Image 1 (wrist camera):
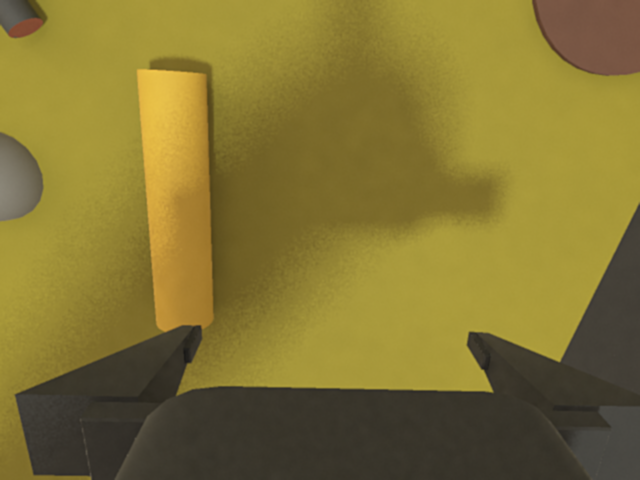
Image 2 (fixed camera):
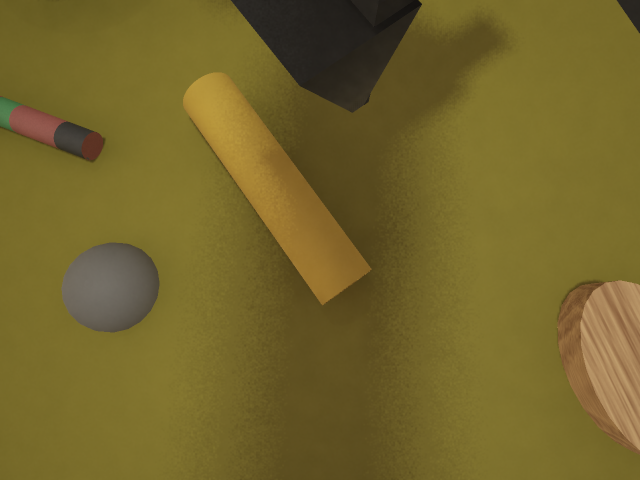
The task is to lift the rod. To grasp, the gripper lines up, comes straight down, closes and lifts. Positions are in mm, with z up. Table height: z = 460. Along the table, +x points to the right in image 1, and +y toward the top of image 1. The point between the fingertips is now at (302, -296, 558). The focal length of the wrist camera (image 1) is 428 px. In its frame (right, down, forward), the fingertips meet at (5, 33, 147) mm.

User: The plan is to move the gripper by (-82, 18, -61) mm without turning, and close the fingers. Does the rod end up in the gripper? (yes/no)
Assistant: no

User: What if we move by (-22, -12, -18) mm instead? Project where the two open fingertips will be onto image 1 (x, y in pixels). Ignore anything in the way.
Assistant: (158, 334) and (391, 339)

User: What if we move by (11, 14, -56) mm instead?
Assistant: (254, 240) and (452, 245)

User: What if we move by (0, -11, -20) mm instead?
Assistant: (217, 329) and (447, 335)

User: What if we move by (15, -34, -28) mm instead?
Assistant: (260, 366) and (471, 371)
